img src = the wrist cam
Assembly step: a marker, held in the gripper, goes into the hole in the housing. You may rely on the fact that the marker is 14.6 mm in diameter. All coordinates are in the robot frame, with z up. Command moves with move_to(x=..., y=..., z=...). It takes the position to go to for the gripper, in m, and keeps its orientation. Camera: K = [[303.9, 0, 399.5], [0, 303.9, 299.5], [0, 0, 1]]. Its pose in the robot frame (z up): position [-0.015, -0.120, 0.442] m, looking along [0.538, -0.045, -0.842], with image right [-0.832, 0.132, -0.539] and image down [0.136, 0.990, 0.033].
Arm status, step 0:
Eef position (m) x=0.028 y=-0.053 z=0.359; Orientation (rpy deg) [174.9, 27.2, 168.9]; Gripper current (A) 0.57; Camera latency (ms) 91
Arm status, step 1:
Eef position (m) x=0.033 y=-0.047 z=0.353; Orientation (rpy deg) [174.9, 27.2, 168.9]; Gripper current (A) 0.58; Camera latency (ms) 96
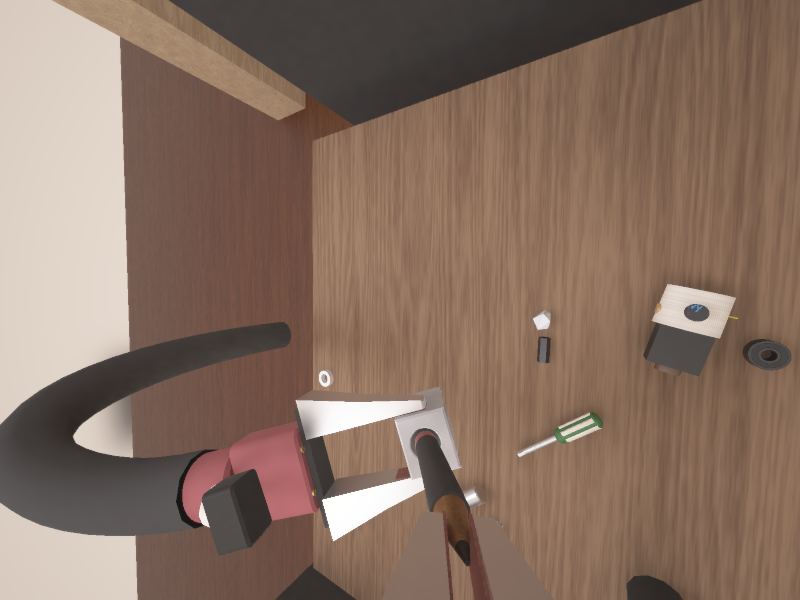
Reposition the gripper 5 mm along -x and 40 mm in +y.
move_to(x=0.028, y=-0.007, z=0.353)
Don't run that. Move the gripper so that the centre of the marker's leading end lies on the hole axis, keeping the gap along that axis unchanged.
move_to(x=0.035, y=-0.036, z=0.354)
